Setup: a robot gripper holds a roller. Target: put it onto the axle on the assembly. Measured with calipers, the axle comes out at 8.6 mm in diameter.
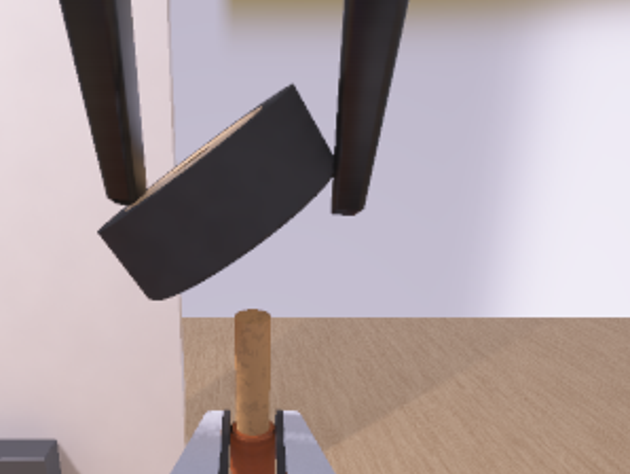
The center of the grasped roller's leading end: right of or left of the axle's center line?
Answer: left

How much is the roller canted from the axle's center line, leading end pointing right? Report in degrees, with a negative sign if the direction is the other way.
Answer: 33.7

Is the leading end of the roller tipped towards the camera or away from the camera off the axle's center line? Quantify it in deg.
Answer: 4.7 degrees towards

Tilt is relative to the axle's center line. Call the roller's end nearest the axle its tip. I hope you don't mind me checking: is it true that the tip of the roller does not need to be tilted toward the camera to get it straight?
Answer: Yes

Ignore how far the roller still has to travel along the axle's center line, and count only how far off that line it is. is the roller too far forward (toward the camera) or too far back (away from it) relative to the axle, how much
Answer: too far back, 2.8 mm

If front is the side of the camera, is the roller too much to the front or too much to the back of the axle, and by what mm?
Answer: Too much to the back, 2.8 mm.
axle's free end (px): [252, 316]
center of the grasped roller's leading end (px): [240, 232]
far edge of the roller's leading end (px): [244, 209]
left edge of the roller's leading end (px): [150, 294]
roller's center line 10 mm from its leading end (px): [213, 192]
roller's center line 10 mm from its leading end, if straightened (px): [239, 184]
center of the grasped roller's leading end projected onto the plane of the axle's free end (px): [241, 311]
